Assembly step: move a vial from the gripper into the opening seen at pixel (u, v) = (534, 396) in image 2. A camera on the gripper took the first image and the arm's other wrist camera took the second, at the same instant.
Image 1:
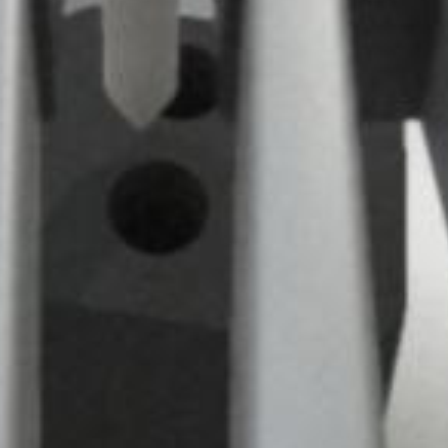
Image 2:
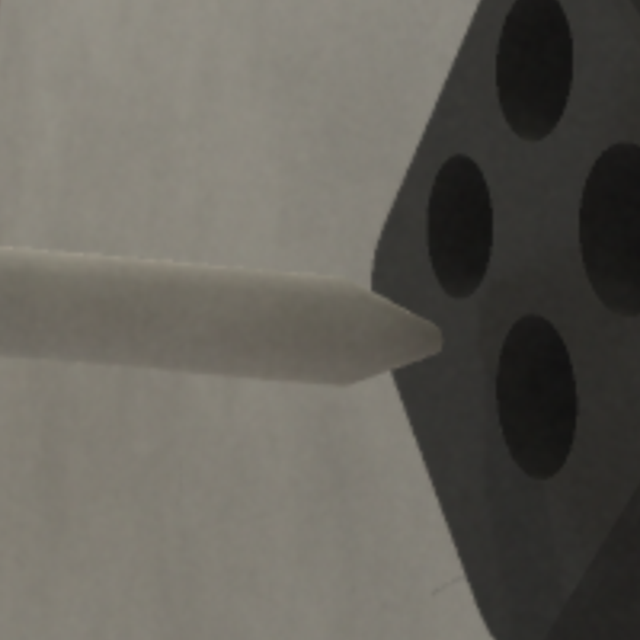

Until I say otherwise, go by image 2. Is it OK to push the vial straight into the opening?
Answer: Not yet. Move the vial 4 mm down in the image and 9 mm toward the camera. Then guide it straight in.
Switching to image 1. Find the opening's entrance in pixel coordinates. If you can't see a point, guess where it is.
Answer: [158, 206]
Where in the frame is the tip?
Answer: [140, 121]
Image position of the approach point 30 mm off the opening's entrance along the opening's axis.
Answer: [159, 50]
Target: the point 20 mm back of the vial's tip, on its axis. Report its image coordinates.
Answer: [140, 20]
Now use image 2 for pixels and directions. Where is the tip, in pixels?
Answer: [436, 339]
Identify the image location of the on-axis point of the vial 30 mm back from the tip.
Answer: [98, 309]
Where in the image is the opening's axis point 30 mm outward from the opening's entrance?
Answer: [174, 365]
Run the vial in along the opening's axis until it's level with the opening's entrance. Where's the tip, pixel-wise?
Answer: [482, 343]
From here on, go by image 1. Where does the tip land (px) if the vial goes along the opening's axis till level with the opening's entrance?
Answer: [140, 141]
